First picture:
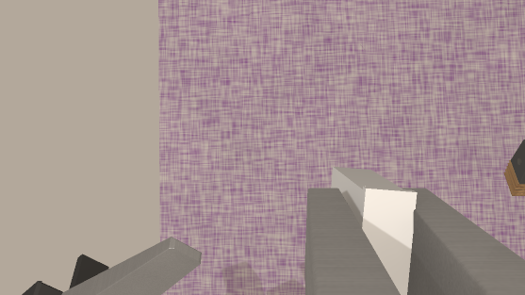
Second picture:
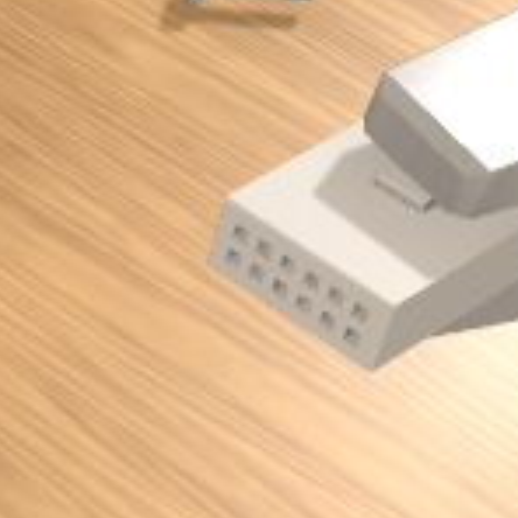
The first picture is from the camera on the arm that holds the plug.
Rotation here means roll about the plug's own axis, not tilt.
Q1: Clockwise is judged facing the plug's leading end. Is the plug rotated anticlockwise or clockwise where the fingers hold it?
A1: Anticlockwise

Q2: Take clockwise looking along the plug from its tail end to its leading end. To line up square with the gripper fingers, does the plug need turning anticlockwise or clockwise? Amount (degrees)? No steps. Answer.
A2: Anticlockwise, 5°

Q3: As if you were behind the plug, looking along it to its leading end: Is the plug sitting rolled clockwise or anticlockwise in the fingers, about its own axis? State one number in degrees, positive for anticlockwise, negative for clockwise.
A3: -5

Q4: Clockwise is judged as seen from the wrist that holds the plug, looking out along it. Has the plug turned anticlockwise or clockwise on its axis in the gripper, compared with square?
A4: Clockwise

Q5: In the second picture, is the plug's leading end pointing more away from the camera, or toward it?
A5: Toward
